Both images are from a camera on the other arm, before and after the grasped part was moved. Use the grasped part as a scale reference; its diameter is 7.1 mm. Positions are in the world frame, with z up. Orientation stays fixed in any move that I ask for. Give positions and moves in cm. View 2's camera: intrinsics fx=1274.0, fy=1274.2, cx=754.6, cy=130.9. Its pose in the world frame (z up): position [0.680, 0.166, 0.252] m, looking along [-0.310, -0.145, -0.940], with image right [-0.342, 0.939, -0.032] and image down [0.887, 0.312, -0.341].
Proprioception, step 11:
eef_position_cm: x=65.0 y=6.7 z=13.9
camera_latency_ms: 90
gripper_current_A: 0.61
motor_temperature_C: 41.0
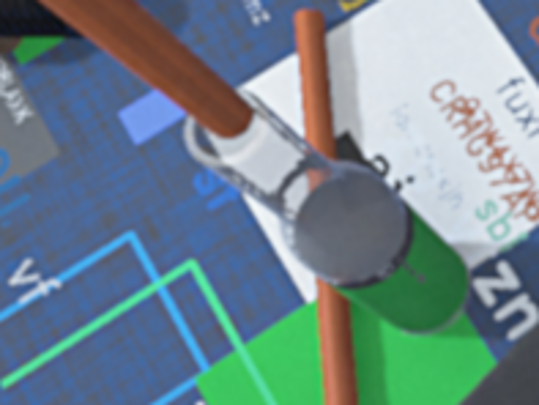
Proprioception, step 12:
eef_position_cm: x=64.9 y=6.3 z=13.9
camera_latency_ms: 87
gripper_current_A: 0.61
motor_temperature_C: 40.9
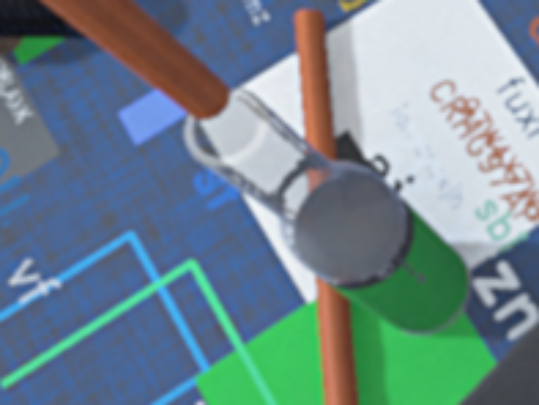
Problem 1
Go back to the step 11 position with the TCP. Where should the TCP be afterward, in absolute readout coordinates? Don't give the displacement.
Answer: x=65.0 y=6.7 z=13.9
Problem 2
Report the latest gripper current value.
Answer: 0.61 A
